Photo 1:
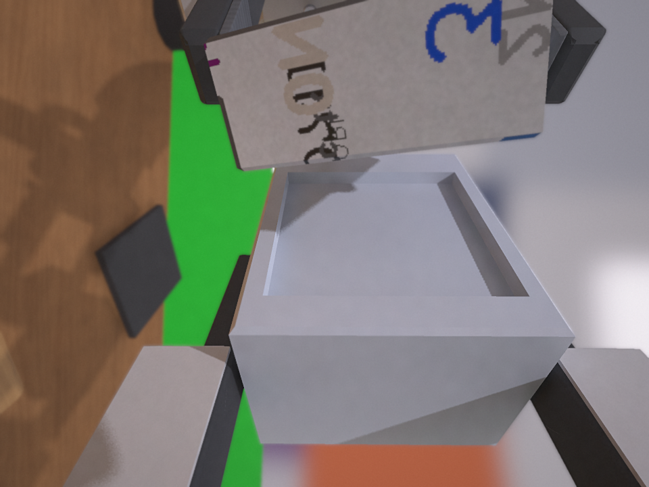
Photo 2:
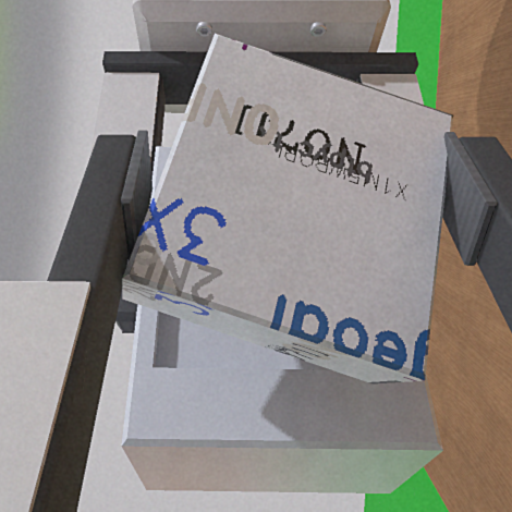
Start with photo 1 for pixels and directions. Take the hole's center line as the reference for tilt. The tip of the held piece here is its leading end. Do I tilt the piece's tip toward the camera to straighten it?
No.
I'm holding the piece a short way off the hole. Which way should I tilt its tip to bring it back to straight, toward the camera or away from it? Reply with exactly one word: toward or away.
away
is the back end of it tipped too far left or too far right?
left
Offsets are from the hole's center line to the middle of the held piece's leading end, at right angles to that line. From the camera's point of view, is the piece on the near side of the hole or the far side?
The far side.
